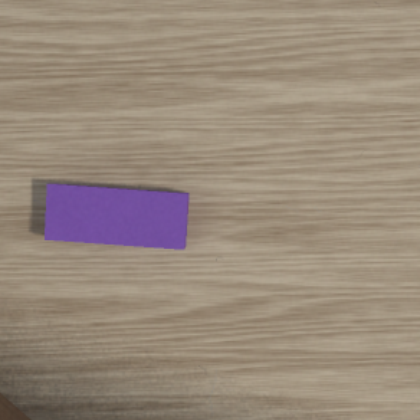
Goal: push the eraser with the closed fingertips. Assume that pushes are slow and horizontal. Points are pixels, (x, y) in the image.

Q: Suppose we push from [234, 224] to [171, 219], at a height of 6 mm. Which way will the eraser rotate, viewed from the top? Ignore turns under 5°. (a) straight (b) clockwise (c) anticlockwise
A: a
